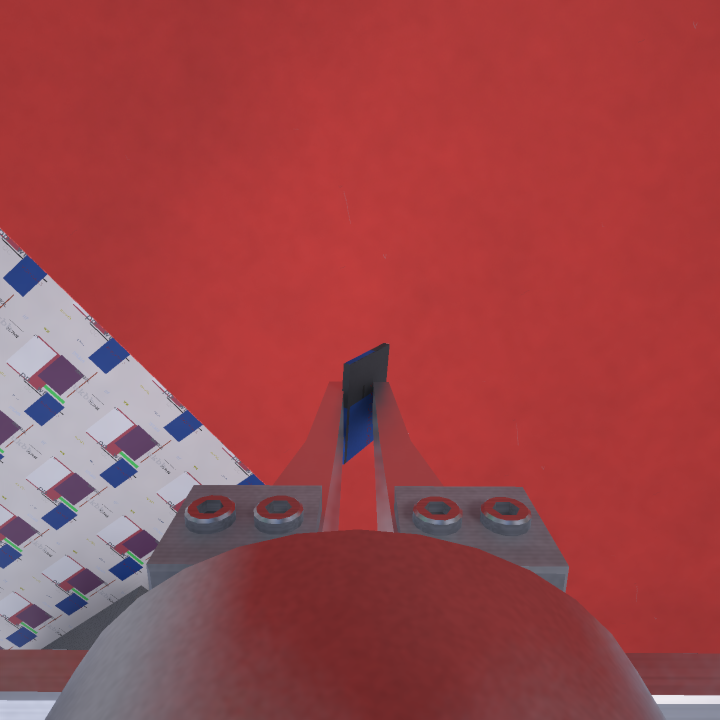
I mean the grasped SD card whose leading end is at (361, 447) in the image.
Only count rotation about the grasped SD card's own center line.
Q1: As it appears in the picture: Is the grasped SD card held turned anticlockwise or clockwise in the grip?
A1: Clockwise
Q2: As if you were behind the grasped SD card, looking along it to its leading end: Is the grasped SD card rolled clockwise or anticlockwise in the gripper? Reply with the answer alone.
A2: Clockwise
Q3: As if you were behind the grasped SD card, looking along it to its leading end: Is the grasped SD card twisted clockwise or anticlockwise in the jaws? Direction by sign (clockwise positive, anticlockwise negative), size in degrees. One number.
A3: 30
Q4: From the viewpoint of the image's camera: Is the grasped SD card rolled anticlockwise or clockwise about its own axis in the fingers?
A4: Clockwise
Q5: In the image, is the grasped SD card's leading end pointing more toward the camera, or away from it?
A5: Away
